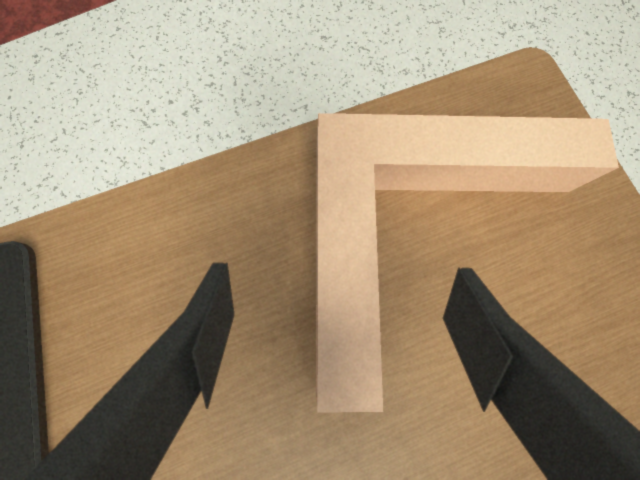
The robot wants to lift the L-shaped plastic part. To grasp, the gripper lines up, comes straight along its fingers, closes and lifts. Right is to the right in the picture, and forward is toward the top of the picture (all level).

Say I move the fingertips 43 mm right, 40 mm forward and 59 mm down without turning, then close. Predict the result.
A finger hits the L-shaped plastic part on the way in.

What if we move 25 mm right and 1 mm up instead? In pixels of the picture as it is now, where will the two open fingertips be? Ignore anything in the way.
[311, 289] and [529, 294]

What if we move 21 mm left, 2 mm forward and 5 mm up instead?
[157, 280] and [388, 284]

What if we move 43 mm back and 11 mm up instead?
[211, 459] and [481, 461]

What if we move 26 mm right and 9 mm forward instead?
[316, 261] and [527, 266]
